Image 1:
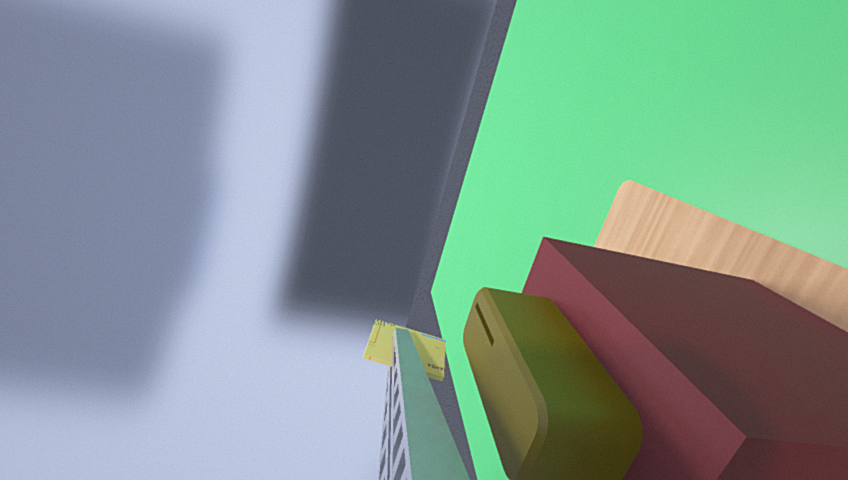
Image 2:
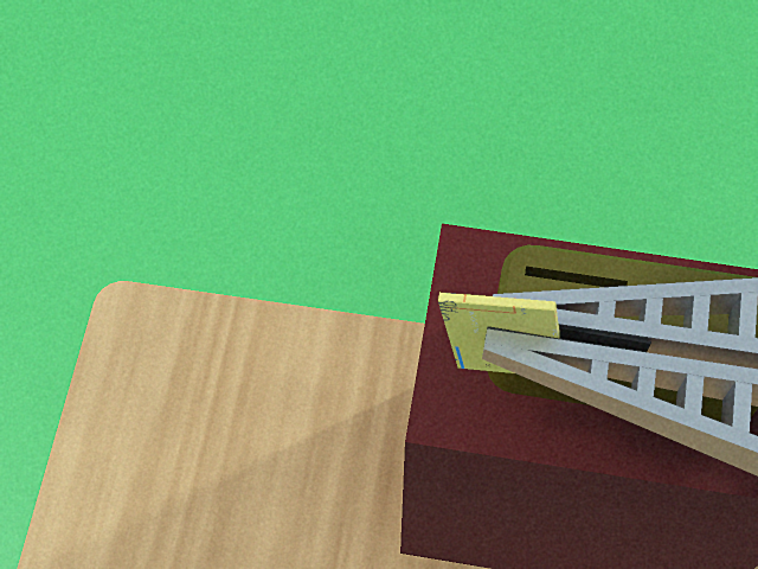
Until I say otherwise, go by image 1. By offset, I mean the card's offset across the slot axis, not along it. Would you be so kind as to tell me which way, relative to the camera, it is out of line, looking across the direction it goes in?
Away from the camera

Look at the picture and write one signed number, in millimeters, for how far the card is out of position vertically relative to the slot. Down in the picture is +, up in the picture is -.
+15.6 mm

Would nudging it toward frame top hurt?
No

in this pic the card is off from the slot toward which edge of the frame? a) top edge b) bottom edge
b

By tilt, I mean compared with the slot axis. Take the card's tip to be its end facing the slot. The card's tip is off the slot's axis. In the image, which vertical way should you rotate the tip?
Up

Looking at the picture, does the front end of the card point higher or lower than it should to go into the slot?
lower

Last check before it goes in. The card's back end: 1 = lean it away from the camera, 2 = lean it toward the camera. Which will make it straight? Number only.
2

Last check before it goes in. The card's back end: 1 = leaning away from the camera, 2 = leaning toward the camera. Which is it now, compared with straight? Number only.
1

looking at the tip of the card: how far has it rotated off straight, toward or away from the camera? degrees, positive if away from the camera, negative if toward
-8°
